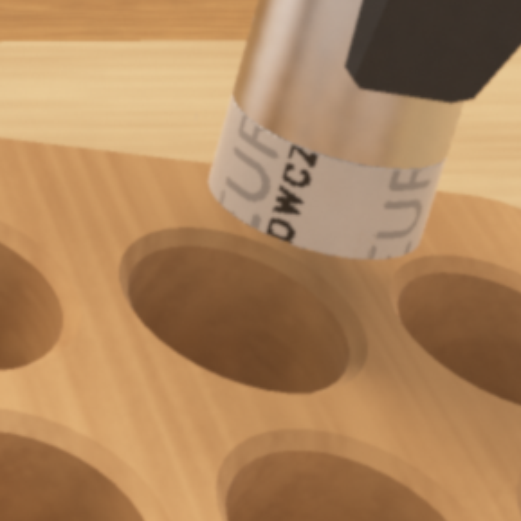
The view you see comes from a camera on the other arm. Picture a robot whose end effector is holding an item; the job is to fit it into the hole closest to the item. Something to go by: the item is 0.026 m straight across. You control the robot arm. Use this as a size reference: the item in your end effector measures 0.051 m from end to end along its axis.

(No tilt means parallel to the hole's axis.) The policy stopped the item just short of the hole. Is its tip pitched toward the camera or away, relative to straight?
Its tip is pitched toward the camera.

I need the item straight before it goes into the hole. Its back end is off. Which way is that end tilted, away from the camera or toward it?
Away from the camera.

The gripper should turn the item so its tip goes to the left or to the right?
So the tip goes to the left.

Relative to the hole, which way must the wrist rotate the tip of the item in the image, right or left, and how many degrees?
Left, 6 degrees

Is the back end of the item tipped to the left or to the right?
left

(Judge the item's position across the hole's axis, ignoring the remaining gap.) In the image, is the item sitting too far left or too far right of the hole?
Right

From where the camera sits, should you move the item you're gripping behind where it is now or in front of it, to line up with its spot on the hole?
In front

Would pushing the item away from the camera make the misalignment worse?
Yes
